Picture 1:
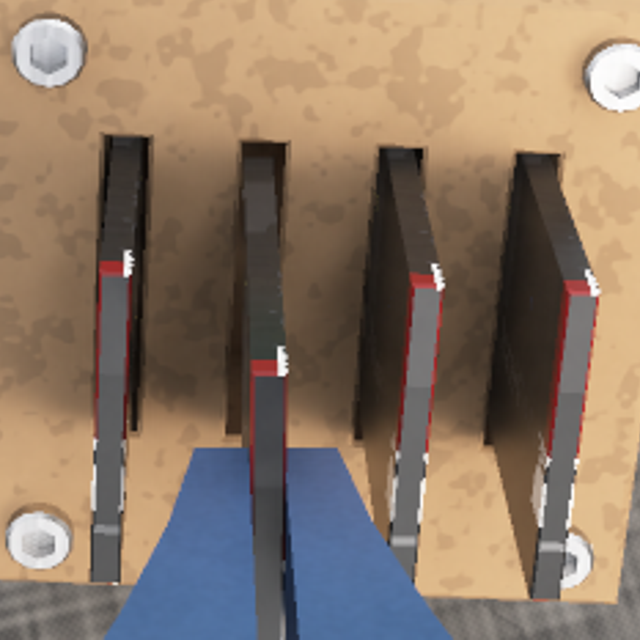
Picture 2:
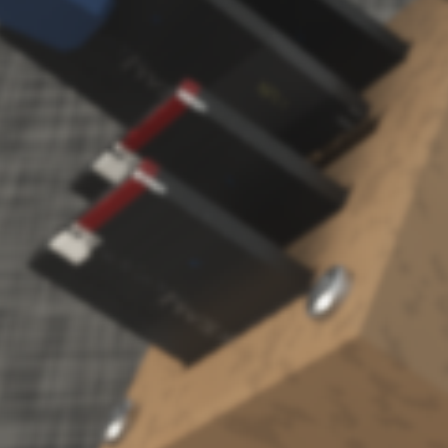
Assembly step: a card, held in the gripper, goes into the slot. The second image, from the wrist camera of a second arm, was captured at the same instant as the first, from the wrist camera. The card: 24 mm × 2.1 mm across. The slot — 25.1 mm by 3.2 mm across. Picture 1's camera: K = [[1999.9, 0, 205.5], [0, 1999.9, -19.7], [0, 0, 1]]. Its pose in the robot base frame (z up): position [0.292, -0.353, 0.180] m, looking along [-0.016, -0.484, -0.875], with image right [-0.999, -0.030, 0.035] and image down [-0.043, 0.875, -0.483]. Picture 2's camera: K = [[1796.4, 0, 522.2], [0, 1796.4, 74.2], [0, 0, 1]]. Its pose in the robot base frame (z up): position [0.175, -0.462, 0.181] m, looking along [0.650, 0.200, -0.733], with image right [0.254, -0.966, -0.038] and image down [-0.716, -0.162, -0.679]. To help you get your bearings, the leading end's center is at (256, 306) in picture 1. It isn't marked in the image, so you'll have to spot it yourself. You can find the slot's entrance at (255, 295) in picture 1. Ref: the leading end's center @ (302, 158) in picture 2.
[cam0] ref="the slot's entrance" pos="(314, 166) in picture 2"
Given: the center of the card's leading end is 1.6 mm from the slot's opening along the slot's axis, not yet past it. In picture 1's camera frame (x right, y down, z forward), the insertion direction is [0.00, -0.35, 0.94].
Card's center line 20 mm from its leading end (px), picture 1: (262, 447)
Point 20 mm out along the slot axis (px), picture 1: (261, 446)
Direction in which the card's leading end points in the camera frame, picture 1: [0.00, -0.30, 0.95]
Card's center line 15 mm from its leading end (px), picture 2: (188, 74)
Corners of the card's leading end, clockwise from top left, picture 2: (242, 193), (373, 105), (367, 120), (235, 208)
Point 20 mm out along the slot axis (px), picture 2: (157, 58)
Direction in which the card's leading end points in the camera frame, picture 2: [0.73, 0.59, 0.36]
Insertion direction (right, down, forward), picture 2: [0.76, 0.57, 0.33]
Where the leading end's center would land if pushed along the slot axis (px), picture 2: (314, 167)
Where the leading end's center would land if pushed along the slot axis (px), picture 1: (256, 295)

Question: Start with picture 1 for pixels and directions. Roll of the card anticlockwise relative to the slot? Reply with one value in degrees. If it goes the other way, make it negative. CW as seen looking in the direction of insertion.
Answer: 2.6

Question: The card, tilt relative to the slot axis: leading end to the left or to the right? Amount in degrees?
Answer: 0.1° right

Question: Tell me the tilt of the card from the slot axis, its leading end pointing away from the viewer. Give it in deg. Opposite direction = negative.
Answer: 2.8

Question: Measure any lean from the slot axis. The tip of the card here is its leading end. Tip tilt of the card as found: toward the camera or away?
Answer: As found, the tip is tilted 2.8° away from the camera.

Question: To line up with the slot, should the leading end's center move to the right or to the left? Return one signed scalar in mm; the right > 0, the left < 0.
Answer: 0
